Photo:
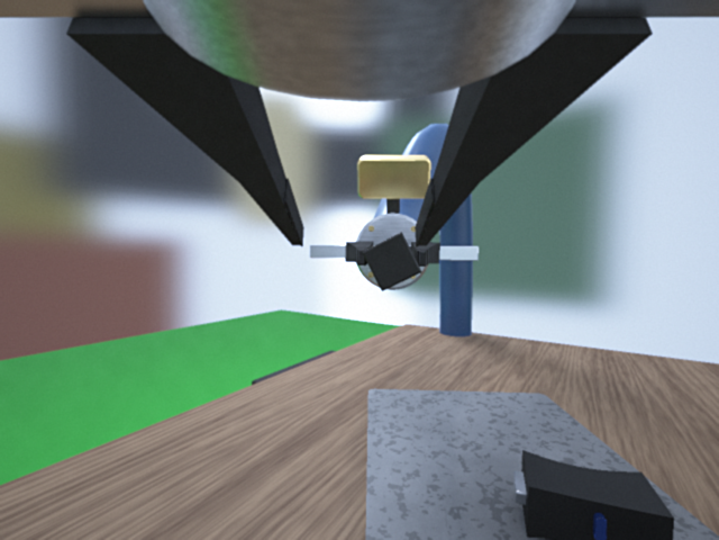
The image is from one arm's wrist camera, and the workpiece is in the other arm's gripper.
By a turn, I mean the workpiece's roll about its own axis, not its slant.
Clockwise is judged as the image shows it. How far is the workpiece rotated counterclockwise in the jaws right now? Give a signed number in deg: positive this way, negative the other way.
27.6

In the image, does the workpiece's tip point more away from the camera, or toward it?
toward
